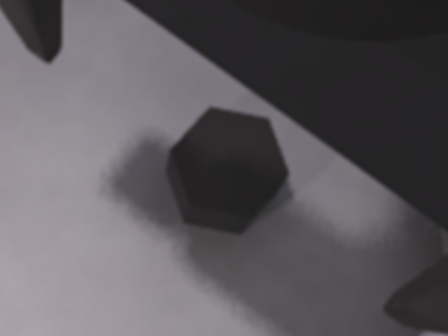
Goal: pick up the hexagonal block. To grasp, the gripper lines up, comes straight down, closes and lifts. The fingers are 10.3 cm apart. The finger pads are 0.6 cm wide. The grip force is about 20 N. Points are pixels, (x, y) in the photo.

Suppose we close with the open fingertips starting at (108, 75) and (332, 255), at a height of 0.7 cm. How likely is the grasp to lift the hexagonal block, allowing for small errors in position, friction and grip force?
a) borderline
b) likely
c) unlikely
b
